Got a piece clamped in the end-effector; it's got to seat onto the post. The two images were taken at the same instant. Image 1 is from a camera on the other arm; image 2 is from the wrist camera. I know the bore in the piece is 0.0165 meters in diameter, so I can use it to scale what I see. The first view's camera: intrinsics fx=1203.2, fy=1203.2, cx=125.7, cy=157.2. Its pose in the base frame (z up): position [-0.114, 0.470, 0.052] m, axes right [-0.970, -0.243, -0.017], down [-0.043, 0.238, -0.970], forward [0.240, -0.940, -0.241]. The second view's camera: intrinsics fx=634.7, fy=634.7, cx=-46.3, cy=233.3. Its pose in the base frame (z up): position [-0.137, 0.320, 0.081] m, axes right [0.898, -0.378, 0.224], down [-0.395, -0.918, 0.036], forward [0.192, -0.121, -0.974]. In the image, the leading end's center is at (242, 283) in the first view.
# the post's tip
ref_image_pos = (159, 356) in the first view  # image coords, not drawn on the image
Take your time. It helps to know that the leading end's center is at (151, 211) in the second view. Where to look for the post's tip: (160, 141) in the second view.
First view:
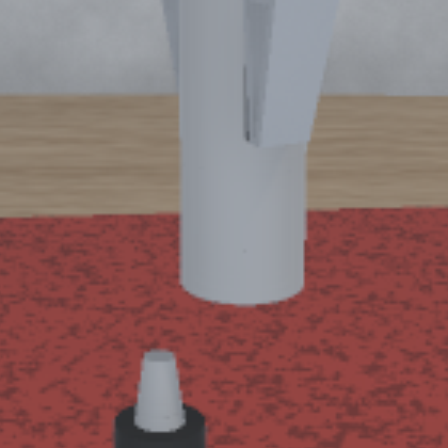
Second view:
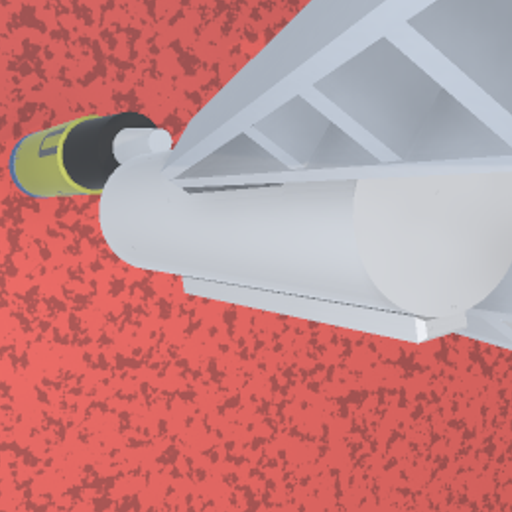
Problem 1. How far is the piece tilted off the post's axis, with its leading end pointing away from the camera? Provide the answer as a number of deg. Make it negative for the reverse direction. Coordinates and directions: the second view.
0
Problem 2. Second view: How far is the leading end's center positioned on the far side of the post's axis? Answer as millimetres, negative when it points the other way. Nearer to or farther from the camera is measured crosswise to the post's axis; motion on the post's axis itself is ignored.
-8.1
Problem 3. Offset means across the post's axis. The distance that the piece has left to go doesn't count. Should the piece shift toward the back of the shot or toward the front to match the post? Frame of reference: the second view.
Toward the back
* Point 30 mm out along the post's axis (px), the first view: (156, 159)
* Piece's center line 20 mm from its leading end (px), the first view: (242, 155)
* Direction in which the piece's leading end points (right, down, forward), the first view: [0.02, 0.97, 0.24]
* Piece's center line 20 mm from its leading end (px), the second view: (232, 211)
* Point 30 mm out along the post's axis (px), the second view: (285, 117)
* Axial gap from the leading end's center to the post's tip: 9.1 mm
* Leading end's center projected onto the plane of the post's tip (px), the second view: (123, 211)
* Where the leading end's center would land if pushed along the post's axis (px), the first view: (241, 339)
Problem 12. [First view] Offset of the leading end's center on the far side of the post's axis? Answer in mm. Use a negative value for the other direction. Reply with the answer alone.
6.4
